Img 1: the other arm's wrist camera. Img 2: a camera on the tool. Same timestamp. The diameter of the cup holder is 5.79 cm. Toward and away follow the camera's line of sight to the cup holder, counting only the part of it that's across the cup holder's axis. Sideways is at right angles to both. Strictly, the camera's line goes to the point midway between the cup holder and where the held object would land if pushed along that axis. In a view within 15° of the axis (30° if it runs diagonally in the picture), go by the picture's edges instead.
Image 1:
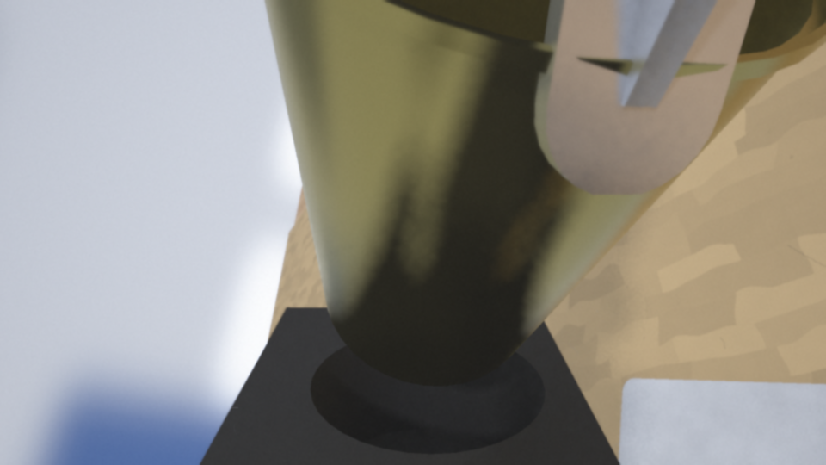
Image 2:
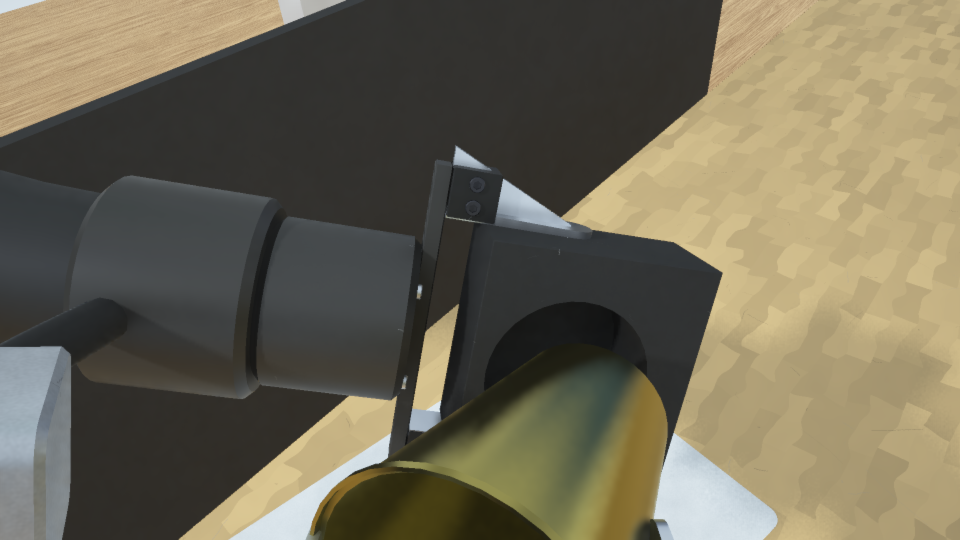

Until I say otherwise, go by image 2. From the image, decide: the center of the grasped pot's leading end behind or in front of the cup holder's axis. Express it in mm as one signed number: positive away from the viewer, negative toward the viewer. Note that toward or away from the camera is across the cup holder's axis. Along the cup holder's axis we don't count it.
0
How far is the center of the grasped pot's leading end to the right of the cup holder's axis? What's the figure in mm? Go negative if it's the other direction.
0
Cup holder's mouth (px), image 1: (427, 379)
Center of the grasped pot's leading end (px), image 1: (428, 289)
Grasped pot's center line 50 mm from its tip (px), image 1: (474, 126)
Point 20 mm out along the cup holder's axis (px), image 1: (428, 305)
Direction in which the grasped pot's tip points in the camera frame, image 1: [-0.14, 0.62, 0.77]
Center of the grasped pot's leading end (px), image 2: (587, 416)
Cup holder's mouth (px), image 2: (566, 380)
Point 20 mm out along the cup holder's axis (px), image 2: (584, 409)
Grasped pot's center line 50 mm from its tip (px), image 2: (523, 514)
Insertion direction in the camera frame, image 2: [-0.15, -0.32, 0.94]
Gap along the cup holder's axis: 24 mm
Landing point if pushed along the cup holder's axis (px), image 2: (566, 380)
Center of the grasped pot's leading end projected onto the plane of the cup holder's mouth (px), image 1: (427, 379)
